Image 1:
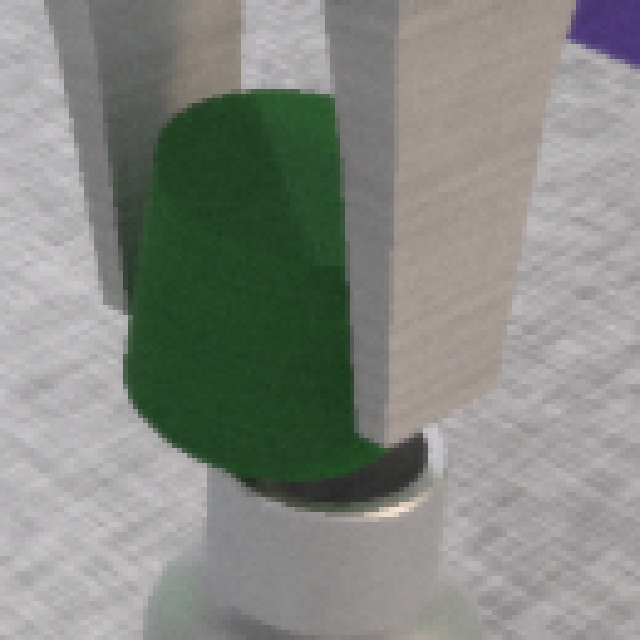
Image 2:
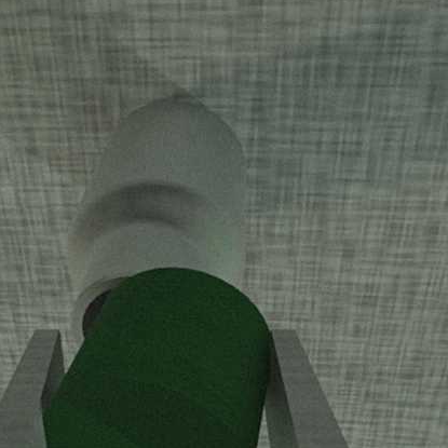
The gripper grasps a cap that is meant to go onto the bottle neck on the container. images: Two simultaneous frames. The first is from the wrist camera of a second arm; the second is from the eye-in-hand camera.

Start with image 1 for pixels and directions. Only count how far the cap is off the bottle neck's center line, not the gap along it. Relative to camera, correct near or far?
Near
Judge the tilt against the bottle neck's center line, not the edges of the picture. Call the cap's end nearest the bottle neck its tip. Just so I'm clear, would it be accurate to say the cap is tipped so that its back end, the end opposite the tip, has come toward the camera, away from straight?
Yes
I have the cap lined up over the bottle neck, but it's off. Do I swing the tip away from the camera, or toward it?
Toward the camera.
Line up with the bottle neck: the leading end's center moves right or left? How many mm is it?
right, 8.1 mm
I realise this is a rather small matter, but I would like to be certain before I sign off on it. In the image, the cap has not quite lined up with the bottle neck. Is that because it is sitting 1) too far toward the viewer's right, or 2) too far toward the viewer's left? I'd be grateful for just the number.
2
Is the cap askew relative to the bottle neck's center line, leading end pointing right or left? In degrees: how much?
left, 6 degrees
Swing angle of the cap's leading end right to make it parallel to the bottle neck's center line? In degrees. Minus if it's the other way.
6
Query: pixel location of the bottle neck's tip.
[329, 443]
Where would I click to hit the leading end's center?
[264, 384]
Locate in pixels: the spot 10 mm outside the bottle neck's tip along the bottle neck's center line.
[335, 373]
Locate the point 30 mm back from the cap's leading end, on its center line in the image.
[305, 179]
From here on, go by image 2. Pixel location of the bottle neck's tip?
[138, 332]
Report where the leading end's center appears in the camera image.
[184, 341]
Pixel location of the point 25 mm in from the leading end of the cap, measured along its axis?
[151, 435]
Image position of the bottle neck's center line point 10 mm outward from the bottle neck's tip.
[131, 365]
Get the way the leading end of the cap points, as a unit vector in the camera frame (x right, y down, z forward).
[0.23, -0.55, 0.81]
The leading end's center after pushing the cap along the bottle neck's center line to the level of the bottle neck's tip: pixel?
[185, 328]
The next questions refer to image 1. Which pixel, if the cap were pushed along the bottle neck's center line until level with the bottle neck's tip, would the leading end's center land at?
[263, 412]
